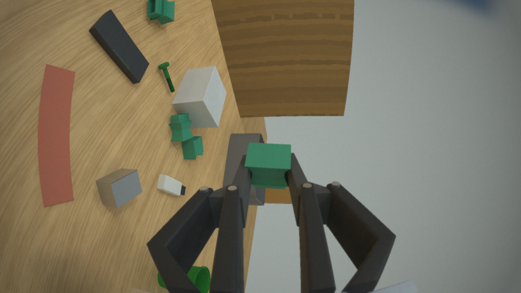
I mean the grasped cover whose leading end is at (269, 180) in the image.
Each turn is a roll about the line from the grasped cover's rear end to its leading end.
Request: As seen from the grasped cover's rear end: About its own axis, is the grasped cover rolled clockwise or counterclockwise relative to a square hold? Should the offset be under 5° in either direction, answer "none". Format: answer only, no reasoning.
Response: Clockwise

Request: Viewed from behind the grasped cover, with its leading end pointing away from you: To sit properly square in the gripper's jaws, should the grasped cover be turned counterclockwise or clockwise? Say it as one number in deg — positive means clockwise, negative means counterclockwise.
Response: -7

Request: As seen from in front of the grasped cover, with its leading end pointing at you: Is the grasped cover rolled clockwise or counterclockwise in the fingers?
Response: Counterclockwise

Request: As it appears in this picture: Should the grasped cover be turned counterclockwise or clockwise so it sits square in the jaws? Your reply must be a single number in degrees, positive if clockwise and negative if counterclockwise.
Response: -7
